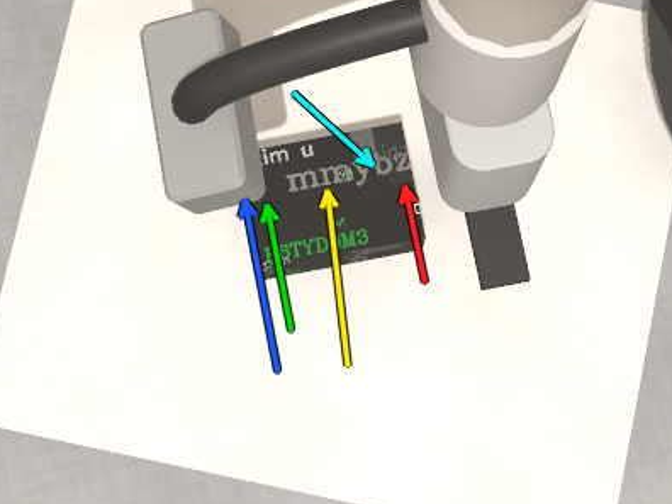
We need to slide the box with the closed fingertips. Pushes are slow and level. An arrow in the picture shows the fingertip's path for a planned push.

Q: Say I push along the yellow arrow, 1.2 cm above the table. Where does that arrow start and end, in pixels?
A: From (347, 364) to (327, 192)

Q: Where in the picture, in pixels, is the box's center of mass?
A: (328, 202)

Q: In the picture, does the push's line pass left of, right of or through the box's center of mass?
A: Through it

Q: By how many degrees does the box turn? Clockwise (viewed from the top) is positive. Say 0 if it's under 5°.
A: 0
